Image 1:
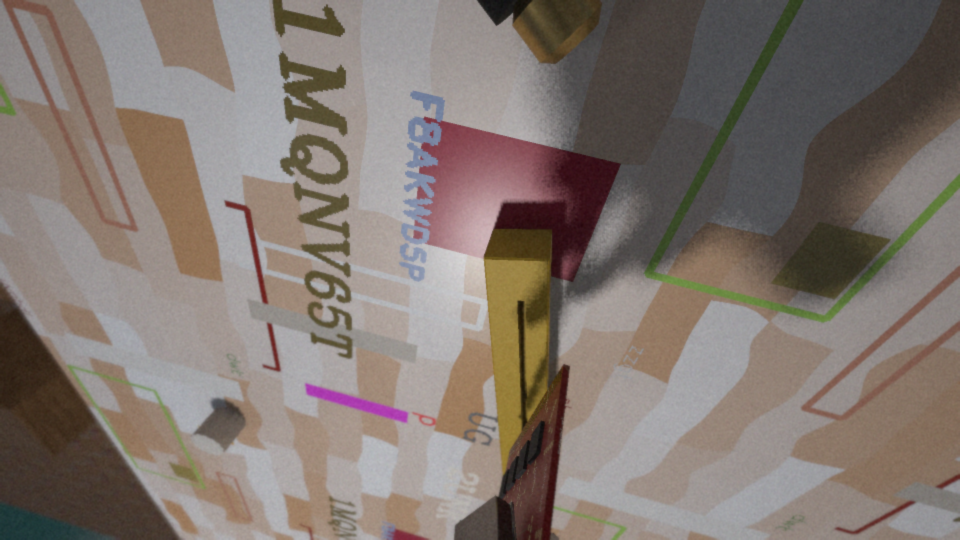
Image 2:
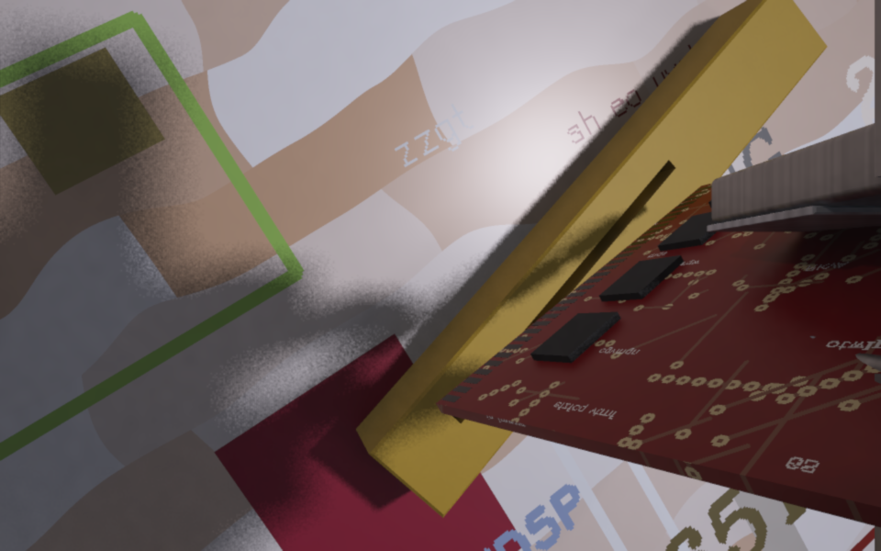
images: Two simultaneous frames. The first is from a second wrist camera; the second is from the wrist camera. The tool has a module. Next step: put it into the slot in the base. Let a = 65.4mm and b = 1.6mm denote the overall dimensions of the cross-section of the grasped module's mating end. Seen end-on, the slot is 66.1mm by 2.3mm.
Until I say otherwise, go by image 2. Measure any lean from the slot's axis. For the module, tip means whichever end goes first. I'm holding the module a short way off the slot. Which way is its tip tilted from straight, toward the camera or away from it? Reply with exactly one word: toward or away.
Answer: toward
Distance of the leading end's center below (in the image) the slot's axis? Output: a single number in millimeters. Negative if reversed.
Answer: -0.5
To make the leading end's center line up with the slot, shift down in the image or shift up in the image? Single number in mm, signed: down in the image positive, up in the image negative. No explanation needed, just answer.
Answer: 0.5
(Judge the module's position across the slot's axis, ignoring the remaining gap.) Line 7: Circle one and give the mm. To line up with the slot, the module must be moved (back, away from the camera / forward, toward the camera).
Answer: Back, away from the camera, 5.8 mm
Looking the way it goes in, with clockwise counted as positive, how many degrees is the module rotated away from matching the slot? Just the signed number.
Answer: +15
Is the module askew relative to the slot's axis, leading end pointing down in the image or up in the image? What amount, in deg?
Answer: down, 5°
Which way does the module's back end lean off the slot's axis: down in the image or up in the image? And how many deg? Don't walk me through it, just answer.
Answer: up, 5°
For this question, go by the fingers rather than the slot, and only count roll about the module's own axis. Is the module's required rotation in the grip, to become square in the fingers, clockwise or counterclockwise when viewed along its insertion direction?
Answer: Clockwise
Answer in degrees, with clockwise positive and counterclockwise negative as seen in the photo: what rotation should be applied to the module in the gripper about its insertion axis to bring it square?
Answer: +31°
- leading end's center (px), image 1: (533, 416)
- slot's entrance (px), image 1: (523, 378)
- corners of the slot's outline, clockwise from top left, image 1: (517, 302), (525, 302), (527, 436), (521, 435)
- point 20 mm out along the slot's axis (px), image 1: (516, 430)
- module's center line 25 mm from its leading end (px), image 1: (517, 511)
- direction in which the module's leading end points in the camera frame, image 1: [0.26, -0.70, 0.67]
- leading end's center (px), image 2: (590, 282)
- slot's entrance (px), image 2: (570, 284)
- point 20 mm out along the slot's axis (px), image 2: (632, 286)
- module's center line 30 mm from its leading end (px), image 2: (773, 262)
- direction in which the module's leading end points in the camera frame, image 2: [-0.47, 0.09, 0.88]
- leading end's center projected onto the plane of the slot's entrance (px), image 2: (542, 281)
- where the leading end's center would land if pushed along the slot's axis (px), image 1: (537, 372)
